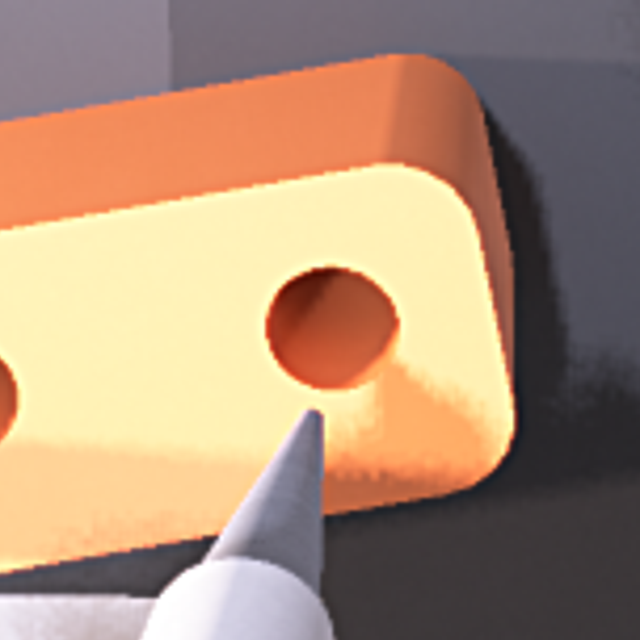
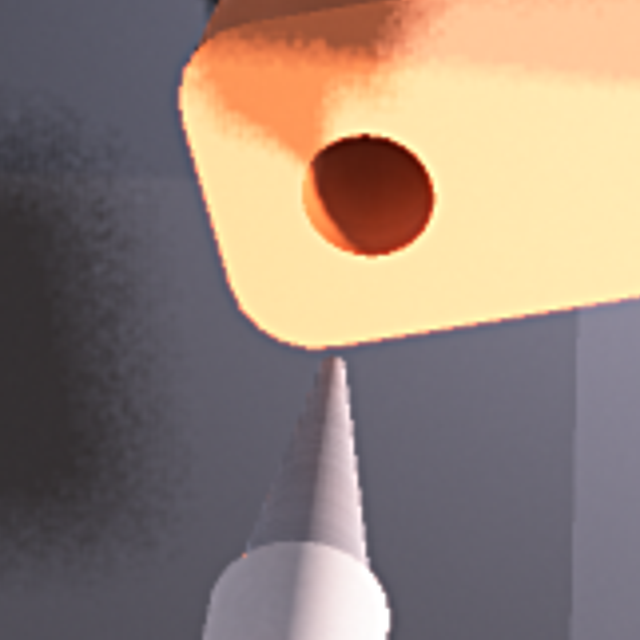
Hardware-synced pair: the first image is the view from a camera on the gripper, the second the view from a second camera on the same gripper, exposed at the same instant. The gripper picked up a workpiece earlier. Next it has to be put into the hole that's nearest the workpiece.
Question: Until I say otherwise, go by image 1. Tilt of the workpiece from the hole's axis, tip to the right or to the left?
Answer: Right
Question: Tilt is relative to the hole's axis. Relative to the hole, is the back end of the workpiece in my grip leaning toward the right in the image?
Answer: No
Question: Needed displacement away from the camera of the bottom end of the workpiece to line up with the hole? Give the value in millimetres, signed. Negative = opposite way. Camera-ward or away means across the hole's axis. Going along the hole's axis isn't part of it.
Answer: 3.3
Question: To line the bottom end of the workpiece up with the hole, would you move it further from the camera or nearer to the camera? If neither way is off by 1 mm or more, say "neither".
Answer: Further
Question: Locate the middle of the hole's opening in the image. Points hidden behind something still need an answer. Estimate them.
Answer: (332, 329)
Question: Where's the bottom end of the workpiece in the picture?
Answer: (312, 419)
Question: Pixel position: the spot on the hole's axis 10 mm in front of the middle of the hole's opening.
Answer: (325, 367)
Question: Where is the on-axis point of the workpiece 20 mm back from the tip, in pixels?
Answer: (280, 520)
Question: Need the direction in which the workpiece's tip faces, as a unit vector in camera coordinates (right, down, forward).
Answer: [-0.02, -0.37, 0.93]
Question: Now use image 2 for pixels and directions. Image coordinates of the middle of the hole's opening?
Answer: (368, 196)
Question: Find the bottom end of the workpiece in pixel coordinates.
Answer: (332, 366)
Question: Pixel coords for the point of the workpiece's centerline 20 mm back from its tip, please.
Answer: (317, 481)
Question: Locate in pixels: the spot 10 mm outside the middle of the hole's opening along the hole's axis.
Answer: (358, 236)
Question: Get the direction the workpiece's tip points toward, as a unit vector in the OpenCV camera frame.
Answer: [-0.10, -0.48, 0.87]
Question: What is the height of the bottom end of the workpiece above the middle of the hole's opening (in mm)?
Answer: 30.5
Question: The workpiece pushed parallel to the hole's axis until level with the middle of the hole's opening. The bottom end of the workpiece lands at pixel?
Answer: (364, 228)
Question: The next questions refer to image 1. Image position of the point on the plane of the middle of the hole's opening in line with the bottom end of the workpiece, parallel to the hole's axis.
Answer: (337, 296)
